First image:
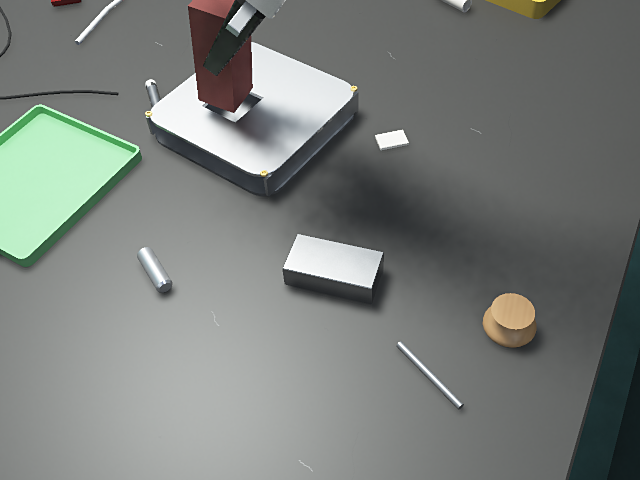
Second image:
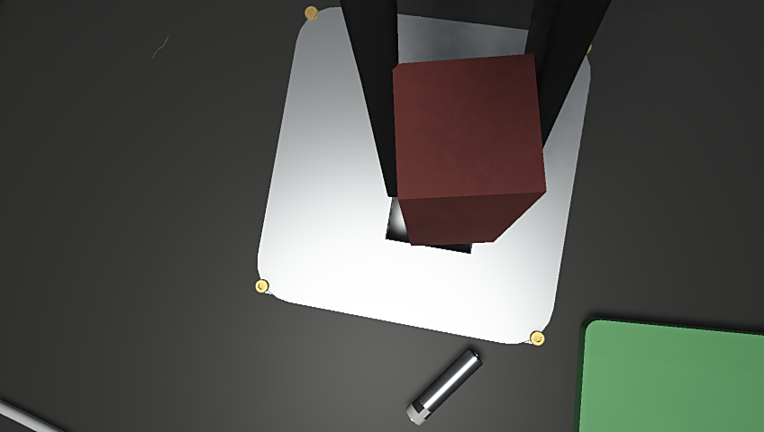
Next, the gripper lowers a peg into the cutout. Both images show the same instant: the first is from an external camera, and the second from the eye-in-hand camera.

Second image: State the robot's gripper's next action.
Tilt the peg's top 7° down in the image, pivoting on its lower end. Turn it 13° clockwise, as seen from its top. Move the peg 6.5 mm left. Then slide it straight in.
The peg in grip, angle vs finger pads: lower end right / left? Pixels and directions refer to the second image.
right
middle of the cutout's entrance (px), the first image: [232, 101]
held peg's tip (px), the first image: [225, 94]
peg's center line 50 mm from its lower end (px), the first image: [222, 49]
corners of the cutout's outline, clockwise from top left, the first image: [202, 105], [230, 82], [263, 97], [235, 121]
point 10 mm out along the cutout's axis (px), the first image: [231, 93]
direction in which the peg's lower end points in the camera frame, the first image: [-0.05, 0.58, 0.81]
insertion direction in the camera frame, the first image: [0.05, 0.63, 0.77]
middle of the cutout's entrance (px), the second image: [434, 204]
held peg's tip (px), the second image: [449, 204]
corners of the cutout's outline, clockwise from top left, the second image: [400, 156], [483, 169], [469, 252], [386, 238]
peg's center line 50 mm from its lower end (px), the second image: [455, 175]
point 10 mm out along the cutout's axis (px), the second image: [434, 202]
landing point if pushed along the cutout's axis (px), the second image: [448, 206]
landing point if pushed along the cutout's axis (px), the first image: [228, 105]
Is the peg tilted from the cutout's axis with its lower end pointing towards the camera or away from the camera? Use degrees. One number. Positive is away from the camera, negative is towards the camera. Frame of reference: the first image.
5
